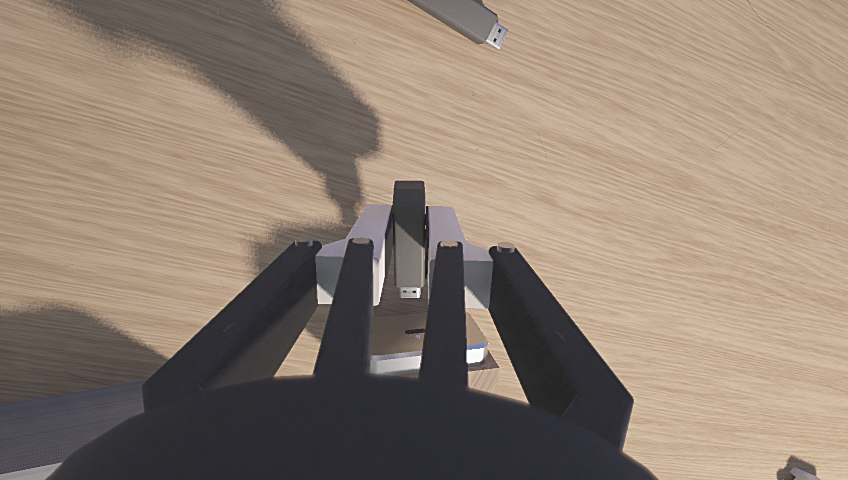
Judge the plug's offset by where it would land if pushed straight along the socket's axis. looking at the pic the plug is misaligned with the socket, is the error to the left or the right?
to the left
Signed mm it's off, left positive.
3 mm
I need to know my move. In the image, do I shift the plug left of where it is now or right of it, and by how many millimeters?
Right of it, 3 mm
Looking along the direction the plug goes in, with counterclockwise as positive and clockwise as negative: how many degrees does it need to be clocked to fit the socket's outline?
13.9°
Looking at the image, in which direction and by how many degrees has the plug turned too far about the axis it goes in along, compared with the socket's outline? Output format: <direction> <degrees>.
clockwise 13.9
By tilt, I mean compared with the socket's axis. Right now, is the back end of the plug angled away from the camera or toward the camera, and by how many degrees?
Toward the camera, 9.7 degrees
